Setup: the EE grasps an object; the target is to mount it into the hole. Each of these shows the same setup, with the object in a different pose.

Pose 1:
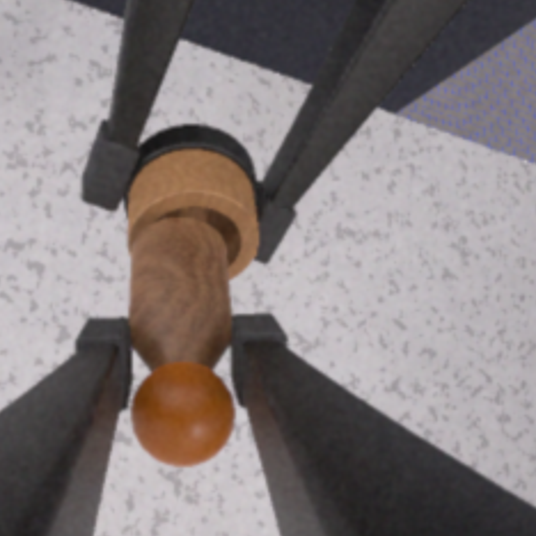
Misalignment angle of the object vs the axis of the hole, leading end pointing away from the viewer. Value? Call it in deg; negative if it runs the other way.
0
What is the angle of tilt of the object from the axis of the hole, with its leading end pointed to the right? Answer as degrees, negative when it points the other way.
0
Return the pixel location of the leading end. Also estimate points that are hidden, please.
[178, 253]
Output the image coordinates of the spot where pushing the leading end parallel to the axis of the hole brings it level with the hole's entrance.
[178, 244]
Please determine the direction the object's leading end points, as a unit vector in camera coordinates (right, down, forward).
[-0.03, -0.79, 0.61]

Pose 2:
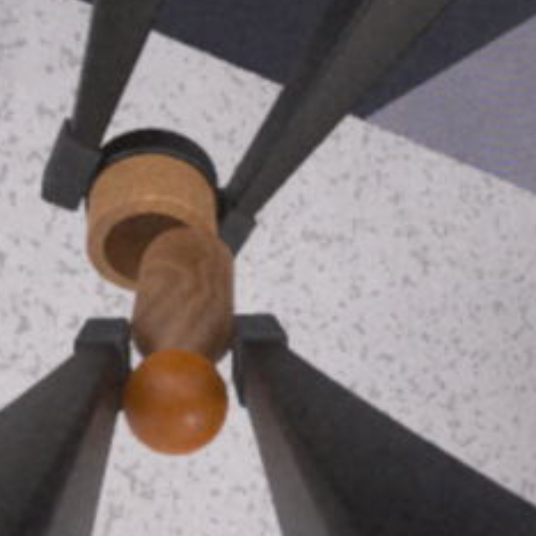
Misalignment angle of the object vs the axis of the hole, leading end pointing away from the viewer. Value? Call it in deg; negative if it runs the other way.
+11
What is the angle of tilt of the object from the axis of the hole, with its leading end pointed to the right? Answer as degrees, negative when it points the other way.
+5
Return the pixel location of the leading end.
[188, 267]
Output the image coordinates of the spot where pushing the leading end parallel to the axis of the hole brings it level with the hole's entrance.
[187, 260]
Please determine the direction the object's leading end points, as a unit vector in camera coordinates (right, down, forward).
[0.05, -0.68, 0.73]
